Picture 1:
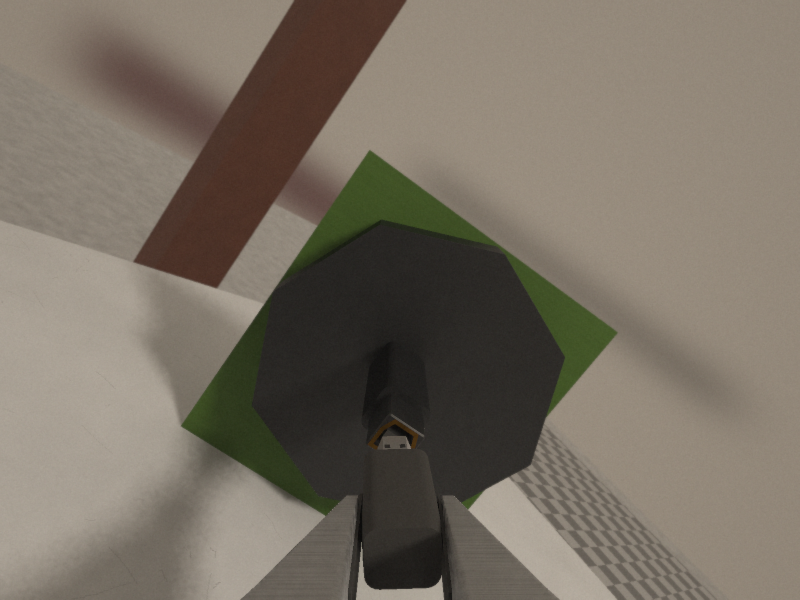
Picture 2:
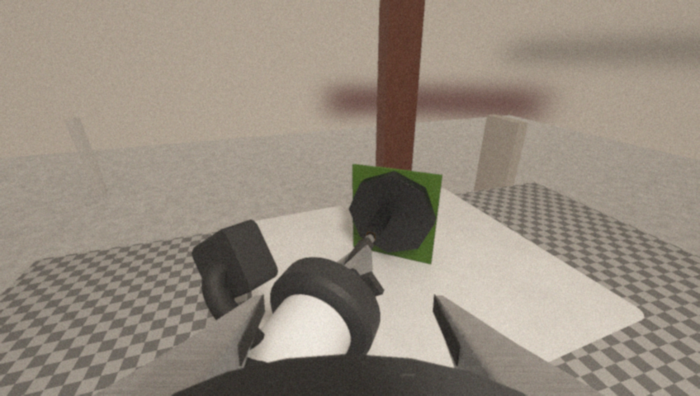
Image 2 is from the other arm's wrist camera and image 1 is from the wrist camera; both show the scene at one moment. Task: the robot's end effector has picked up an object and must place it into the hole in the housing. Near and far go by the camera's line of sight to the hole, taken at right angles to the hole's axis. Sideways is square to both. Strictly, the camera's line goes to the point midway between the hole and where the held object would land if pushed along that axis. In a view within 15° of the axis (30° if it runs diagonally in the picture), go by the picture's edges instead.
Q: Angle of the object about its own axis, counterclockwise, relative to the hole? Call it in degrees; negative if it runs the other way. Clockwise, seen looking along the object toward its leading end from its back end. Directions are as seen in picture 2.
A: 36
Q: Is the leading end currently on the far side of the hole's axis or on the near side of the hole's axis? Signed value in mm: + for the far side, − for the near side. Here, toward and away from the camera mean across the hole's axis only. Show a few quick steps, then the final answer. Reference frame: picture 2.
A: Picture 2: leading end at (369, 238), hole at (370, 235)
Picture 1: leading end at (394, 449), hole at (395, 441)
Let g be the gap along the axis, d the offset away from picture 2's camera, and s the offset to the right in picture 2
s ≈ 0.3 mm
In picture 2 it looks 2.4 mm out along the axis: 0.61 g + 0.8 d = 2.4
In picture 1 it looks -0.3 mm across the axis (right is positive): -0.87 d + 0.49 s = -0.3
Solving: g = 3.3 mm, d = 0.5 mm
Answer: 0.5
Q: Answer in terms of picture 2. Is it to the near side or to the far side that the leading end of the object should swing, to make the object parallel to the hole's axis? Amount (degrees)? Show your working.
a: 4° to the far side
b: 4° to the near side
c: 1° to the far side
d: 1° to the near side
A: Leading end at (369, 238)
10 mm back along its center line: (366, 242)
If it were straight, that would be at (366, 243)
The difference has a component of 0.5 px to the near side
At about 0.76 px/mm, that's 0.5 / 0.76 = 0.7 mm
Its back end leans asin(0.7 / 10) = 4° that way, so its leading end points to the far side
Answer: b
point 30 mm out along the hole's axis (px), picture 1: (394, 513)
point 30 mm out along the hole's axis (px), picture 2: (361, 251)
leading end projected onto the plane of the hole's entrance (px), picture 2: (370, 236)
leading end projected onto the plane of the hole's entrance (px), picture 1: (394, 443)
